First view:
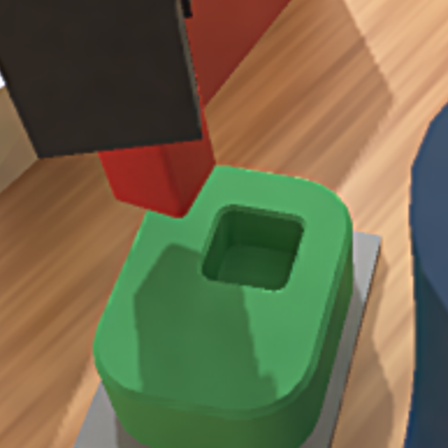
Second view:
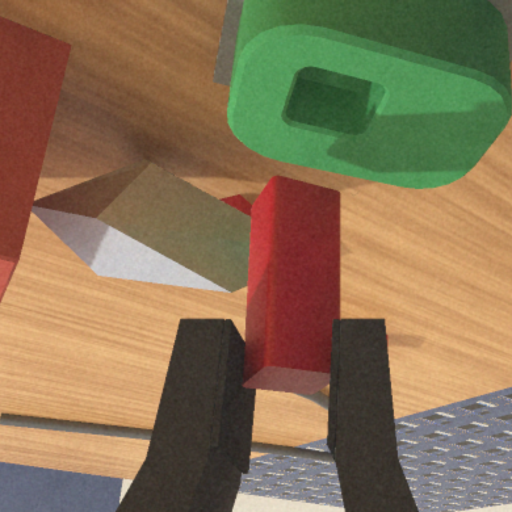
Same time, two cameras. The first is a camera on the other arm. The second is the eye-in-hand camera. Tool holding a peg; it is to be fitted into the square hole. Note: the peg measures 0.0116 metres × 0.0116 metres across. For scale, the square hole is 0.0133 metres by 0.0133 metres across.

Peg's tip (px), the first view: [165, 178]
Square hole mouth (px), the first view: [252, 246]
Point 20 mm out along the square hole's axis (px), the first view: [239, 161]
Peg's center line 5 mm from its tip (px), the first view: [158, 157]
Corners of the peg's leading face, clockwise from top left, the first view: [148, 139], [219, 159], [183, 220], [110, 198]
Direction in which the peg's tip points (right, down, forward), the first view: [-0.01, 0.57, 0.82]
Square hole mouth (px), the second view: [334, 106]
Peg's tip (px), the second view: [295, 200]
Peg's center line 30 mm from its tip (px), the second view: [290, 376]
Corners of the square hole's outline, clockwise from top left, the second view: [301, 66], [389, 89], [362, 140], [283, 122]
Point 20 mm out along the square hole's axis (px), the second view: [328, 218]
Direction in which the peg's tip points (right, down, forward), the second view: [-0.03, -0.93, 0.37]
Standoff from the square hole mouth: 9.9 mm
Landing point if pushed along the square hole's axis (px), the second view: [299, 150]
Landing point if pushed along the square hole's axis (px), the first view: [175, 219]

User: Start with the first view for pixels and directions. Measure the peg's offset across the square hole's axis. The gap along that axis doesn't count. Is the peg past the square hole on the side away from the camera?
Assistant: Yes

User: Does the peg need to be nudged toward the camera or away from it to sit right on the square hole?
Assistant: Toward it

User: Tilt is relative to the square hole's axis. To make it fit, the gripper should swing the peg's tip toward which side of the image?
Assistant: Left

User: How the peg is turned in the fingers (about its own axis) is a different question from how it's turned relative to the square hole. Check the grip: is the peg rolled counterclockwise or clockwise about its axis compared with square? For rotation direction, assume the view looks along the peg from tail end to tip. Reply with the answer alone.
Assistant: Clockwise

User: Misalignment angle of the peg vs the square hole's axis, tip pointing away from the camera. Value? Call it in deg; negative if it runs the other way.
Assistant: 2

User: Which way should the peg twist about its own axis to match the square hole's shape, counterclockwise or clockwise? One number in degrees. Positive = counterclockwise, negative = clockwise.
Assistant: 9

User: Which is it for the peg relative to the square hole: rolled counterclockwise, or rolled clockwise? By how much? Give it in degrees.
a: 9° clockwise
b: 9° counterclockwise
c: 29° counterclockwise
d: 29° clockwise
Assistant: a
